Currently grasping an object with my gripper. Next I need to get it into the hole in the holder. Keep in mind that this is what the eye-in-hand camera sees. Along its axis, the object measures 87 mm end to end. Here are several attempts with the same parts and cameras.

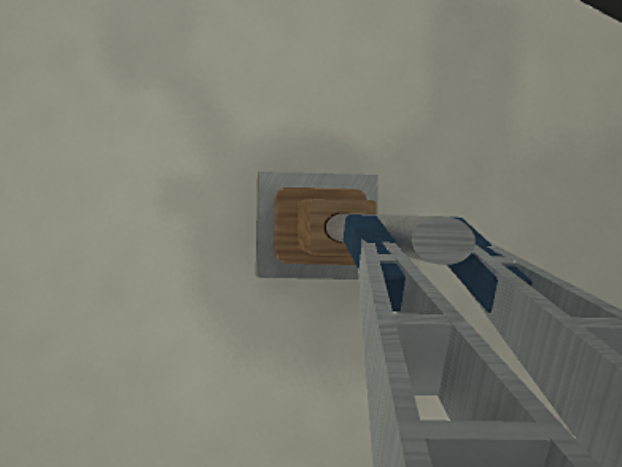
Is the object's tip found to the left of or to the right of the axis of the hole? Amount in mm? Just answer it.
0.0 mm
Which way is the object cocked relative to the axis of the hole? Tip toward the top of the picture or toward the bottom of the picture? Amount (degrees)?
0°
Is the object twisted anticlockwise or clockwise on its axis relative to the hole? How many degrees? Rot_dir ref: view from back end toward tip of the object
0°
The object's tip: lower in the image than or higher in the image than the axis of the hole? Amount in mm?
0.0 mm
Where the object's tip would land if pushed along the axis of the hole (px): (343, 227)
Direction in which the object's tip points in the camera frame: [-0.03, 0.09, 1.00]

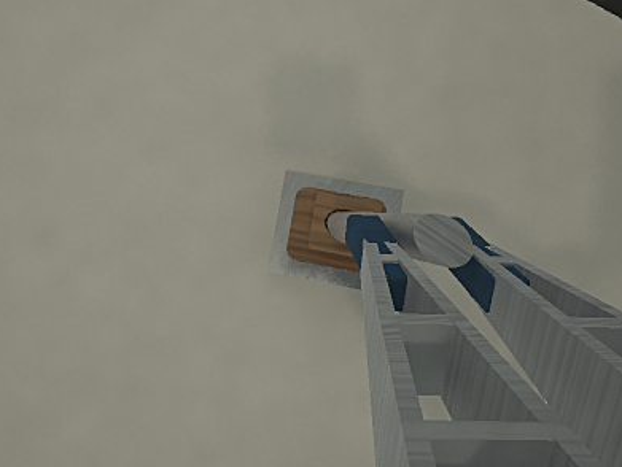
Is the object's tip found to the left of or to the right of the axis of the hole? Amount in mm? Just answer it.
Left, 0.3 mm
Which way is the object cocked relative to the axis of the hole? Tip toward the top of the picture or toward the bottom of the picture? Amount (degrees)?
Up, 6°
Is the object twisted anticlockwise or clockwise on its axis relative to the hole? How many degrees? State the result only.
Clockwise, 22°
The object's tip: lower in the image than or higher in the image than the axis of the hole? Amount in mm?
Lower, 1.7 mm
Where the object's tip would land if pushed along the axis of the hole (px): (344, 228)
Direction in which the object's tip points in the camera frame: [-0.03, 0.09, 1.00]

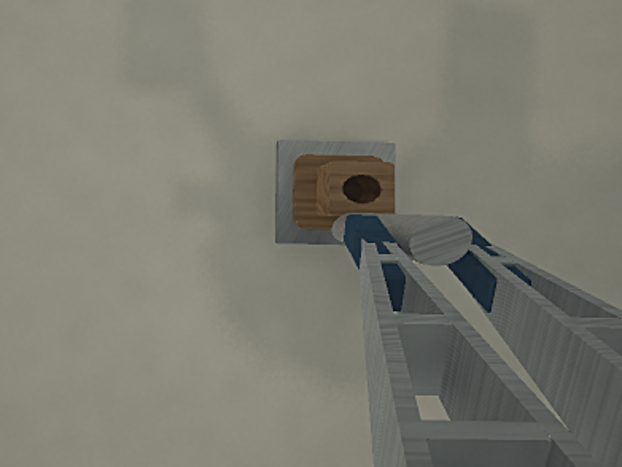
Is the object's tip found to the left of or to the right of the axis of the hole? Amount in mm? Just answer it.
Left, 6.0 mm
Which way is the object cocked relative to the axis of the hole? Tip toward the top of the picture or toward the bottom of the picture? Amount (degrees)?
0°
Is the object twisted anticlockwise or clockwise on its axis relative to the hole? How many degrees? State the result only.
Anticlockwise, 20°
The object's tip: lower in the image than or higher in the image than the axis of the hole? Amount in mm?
Lower, 14.9 mm
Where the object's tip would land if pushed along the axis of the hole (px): (347, 227)
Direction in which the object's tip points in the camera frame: [0.00, 0.09, 1.00]

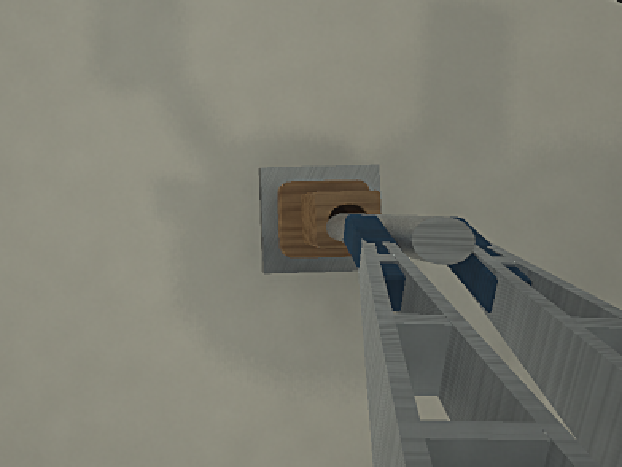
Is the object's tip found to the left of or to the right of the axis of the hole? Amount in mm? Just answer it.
Left, 1.7 mm
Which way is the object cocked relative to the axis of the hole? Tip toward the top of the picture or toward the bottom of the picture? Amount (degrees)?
0°
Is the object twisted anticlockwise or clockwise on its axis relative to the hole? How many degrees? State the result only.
Clockwise, 3°
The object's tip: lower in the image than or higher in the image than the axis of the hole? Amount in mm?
Lower, 3.3 mm
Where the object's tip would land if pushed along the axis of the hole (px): (344, 227)
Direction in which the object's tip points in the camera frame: [-0.03, 0.09, 1.00]

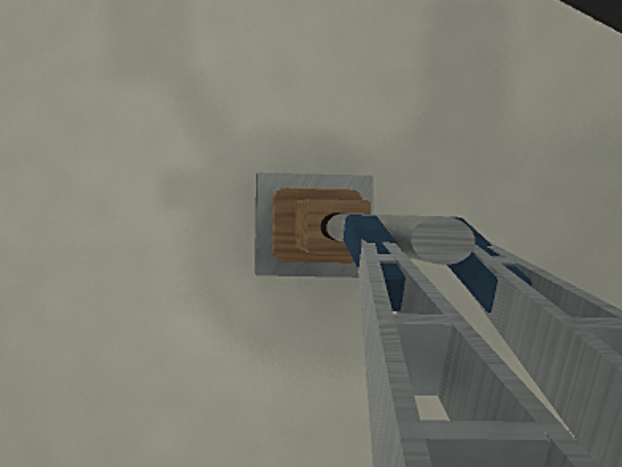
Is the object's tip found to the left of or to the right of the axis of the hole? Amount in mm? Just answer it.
Right, 0.1 mm
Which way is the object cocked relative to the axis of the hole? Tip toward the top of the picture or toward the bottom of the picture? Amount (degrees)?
0°
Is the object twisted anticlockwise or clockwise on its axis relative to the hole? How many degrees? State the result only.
0°
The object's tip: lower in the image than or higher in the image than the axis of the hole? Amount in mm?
0.0 mm
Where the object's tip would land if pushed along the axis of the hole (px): (339, 226)
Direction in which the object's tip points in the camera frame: [-0.03, 0.09, 1.00]

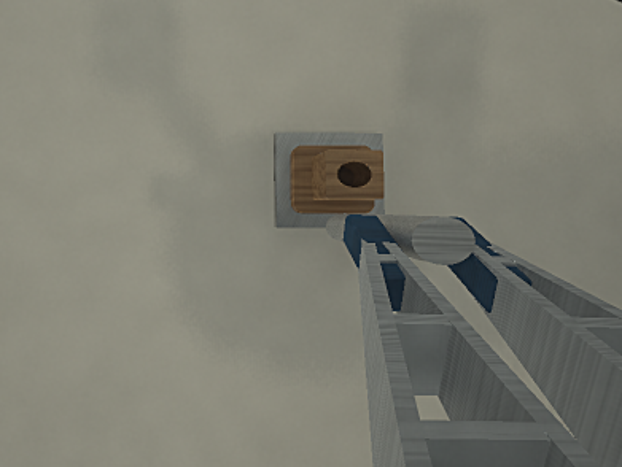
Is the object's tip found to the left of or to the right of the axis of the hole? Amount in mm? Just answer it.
Left, 11.7 mm
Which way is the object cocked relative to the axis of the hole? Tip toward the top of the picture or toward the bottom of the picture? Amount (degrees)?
0°
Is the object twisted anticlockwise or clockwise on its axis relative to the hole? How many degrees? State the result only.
Clockwise, 1°
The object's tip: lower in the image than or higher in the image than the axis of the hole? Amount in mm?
Lower, 22.2 mm
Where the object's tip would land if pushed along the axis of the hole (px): (329, 225)
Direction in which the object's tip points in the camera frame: [-0.03, 0.09, 1.00]

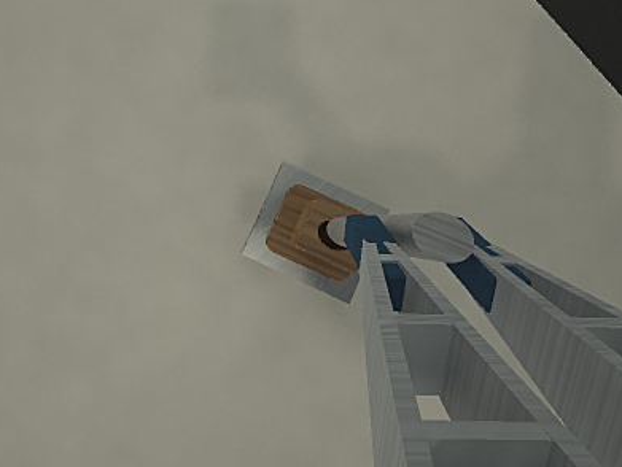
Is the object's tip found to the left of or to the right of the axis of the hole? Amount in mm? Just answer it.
Right, 1.6 mm
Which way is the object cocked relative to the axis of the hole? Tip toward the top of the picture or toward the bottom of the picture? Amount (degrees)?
0°
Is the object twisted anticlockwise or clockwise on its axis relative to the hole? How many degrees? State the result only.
Anticlockwise, 3°
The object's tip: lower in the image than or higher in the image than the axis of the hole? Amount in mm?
Higher, 1.5 mm
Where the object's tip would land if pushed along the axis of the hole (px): (340, 231)
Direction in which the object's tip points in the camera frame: [-0.03, 0.11, 0.99]

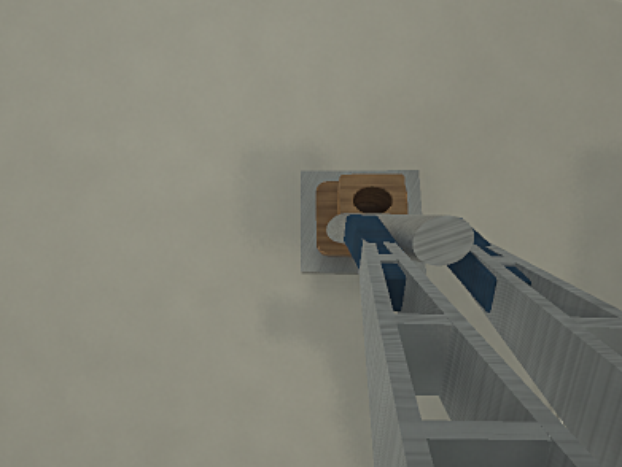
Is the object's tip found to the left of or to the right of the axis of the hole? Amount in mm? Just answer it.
Left, 11.9 mm
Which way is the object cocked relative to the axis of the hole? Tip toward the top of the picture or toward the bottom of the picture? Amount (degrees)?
Up, 13°
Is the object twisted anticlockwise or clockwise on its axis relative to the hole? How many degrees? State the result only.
Anticlockwise, 20°
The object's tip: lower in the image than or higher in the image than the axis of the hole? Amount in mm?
Lower, 11.6 mm
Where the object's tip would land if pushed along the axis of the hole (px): (344, 230)
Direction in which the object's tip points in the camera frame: [-0.03, 0.09, 1.00]
